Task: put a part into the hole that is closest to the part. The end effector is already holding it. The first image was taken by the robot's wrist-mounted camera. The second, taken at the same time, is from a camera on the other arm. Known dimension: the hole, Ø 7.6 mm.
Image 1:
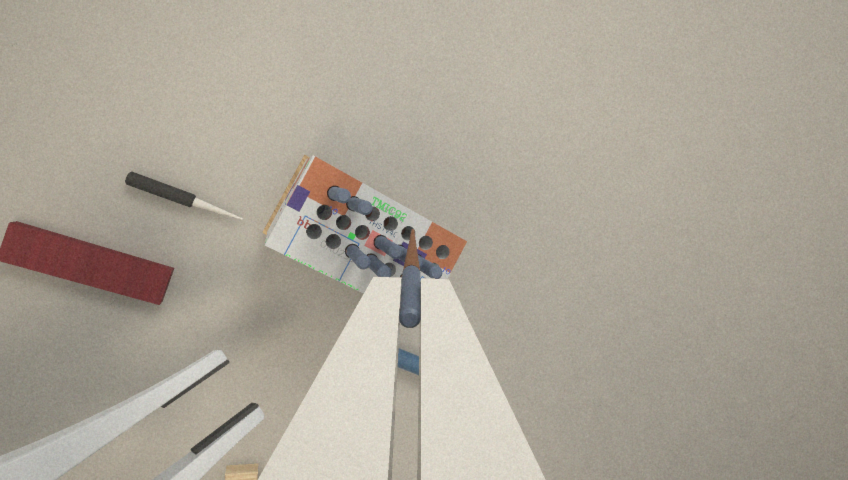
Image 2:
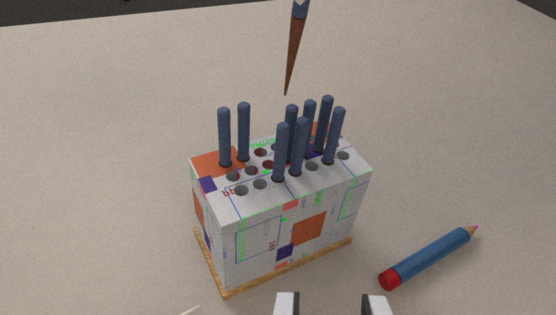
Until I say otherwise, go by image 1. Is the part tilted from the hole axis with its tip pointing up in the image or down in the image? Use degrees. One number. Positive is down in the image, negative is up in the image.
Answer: -10.8
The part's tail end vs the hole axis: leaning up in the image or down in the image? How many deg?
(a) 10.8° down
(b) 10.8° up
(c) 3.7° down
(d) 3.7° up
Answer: a
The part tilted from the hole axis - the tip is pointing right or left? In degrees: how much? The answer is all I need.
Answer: 14.5° right
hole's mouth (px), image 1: [390, 223]
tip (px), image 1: [412, 230]
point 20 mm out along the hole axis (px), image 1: [399, 227]
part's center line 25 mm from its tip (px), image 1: [412, 248]
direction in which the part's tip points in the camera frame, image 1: [-0.01, -0.31, 0.95]
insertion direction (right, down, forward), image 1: [-0.27, -0.12, 0.96]
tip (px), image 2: [284, 94]
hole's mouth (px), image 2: [277, 147]
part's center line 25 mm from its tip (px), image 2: [290, 61]
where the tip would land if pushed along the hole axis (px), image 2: [279, 144]
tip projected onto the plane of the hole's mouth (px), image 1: [395, 223]
